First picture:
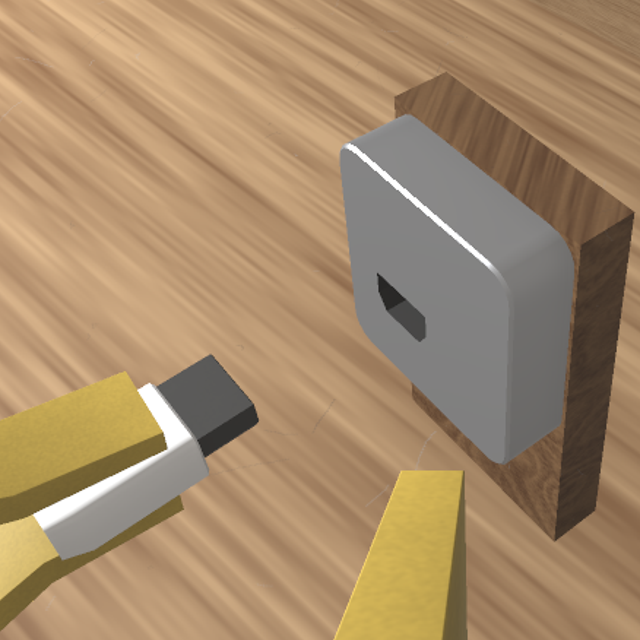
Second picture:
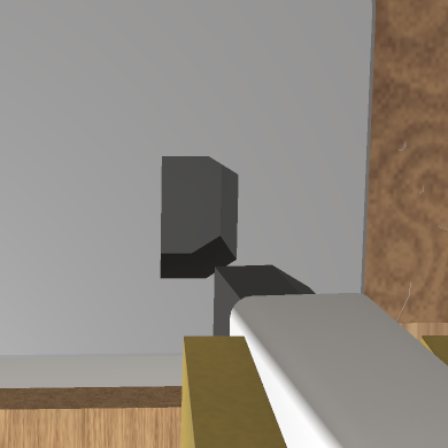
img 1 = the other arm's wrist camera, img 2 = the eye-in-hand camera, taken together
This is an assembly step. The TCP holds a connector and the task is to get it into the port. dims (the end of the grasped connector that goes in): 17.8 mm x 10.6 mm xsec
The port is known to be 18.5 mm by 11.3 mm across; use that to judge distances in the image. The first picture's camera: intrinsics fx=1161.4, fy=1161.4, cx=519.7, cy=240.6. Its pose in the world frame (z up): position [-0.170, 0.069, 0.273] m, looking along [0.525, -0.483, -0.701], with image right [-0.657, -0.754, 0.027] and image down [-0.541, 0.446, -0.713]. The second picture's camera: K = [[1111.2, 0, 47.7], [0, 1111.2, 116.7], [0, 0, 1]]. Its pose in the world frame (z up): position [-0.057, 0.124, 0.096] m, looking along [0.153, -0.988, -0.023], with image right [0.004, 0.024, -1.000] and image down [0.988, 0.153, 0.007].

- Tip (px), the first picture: (237, 392)
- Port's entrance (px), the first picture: (401, 310)
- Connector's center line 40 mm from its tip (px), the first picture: (66, 499)
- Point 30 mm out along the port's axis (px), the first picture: (292, 375)
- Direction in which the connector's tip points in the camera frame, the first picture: [0.76, -0.49, 0.43]
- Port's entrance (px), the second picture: (199, 217)
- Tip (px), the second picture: (259, 342)
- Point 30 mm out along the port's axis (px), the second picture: (238, 278)
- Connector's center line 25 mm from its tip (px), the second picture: (337, 444)
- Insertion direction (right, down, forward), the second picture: [-0.02, -0.15, 0.99]
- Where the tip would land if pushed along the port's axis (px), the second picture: (199, 241)
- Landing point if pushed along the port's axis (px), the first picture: (392, 302)
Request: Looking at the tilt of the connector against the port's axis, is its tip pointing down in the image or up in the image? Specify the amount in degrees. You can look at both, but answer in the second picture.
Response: Up, 1°
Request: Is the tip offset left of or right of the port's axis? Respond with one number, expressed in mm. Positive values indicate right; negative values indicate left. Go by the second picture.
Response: 0.1
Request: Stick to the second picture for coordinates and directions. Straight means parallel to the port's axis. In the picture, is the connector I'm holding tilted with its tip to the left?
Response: Yes
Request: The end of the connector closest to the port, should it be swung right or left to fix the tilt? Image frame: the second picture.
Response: It should be swung right.
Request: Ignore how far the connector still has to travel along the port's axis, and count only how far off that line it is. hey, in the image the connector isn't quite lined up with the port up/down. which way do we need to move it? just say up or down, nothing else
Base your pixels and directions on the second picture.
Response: up
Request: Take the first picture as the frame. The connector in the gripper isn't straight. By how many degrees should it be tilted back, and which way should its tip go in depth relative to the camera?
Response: 3°, tip away from the camera
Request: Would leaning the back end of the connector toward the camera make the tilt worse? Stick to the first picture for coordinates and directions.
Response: No
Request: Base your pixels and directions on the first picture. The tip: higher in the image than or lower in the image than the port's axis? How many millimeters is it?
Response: Higher, 2.9 mm
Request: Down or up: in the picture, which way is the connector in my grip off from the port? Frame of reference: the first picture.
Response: up
